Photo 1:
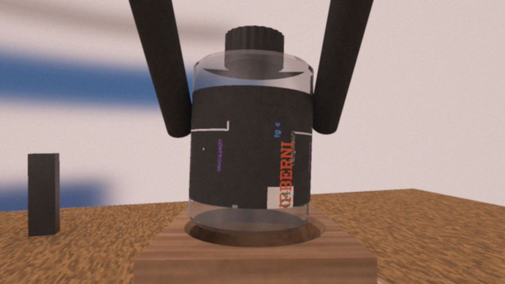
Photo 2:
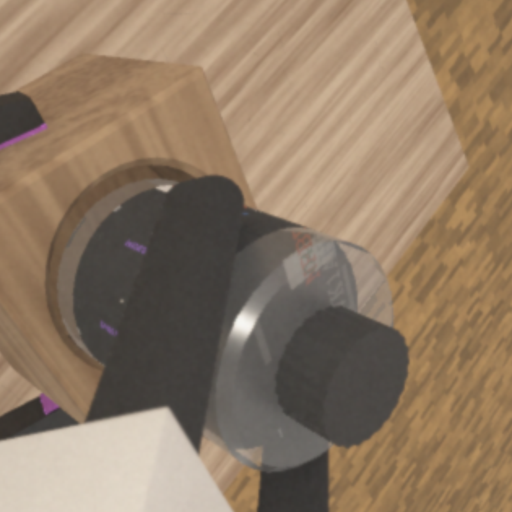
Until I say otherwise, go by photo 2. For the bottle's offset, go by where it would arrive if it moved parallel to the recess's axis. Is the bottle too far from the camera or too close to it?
Too close to the camera, by 3.9 mm.
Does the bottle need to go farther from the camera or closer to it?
Farther from the camera, by 3.9 mm.
